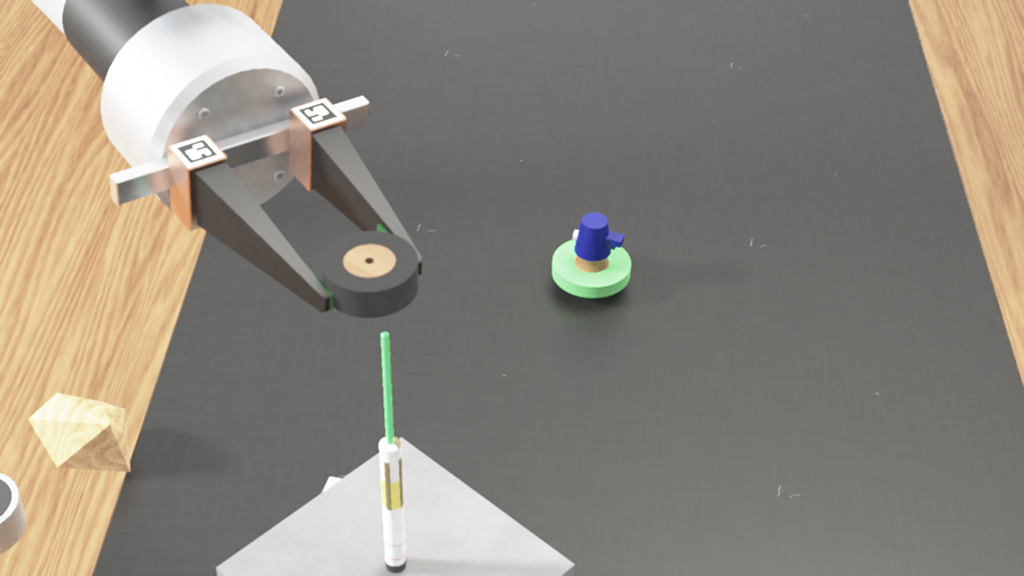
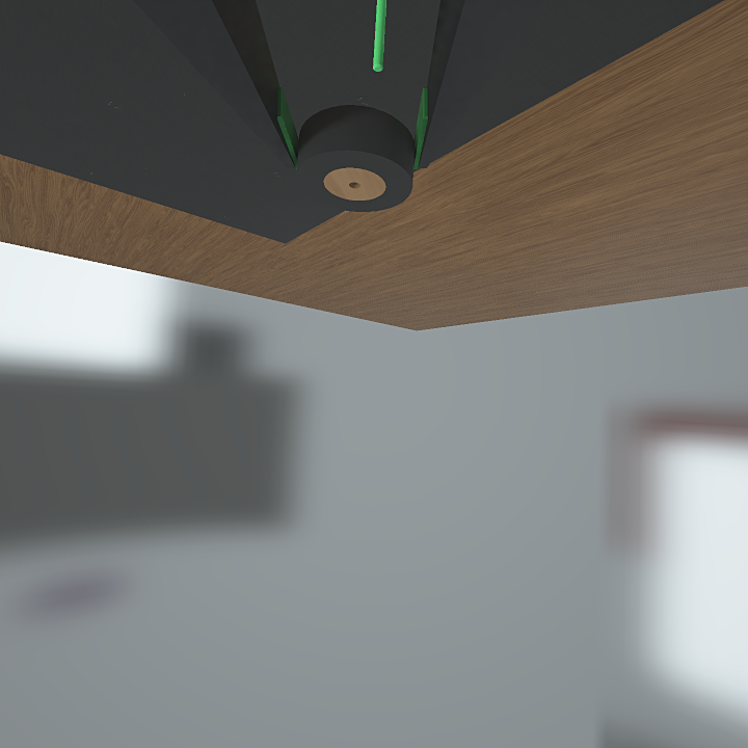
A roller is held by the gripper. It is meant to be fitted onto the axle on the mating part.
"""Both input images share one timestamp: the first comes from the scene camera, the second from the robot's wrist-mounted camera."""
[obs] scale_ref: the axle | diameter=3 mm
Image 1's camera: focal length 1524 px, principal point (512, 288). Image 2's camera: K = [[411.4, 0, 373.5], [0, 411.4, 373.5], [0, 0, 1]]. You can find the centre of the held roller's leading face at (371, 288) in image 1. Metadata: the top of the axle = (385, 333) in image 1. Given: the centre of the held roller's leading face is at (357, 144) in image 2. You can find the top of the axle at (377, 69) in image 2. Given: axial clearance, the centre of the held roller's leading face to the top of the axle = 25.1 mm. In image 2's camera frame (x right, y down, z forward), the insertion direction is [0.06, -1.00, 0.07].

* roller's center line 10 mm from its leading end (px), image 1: (369, 267)
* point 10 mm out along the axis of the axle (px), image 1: (384, 314)
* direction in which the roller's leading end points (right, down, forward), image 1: [-0.02, 0.76, 0.64]
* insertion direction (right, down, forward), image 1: [-0.02, 0.76, 0.64]
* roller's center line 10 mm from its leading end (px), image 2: (355, 175)
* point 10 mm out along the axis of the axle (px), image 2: (376, 99)
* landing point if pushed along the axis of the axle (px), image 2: (362, 67)
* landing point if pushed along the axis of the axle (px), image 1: (373, 338)
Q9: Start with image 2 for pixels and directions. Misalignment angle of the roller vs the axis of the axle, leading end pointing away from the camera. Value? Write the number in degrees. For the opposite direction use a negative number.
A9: 0
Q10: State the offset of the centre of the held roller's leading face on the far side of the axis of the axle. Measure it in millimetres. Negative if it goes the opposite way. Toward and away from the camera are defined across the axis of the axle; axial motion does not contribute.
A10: 0
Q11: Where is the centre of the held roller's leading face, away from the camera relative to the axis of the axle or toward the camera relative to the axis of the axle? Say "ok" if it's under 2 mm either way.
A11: ok
